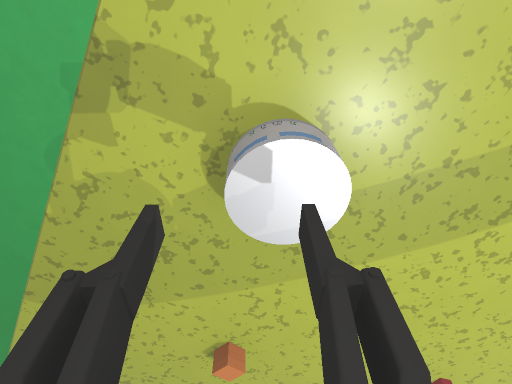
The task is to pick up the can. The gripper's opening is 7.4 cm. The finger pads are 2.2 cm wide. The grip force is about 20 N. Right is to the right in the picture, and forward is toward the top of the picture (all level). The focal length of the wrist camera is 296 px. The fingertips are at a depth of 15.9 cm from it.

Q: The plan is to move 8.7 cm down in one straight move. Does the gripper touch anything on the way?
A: Yes.
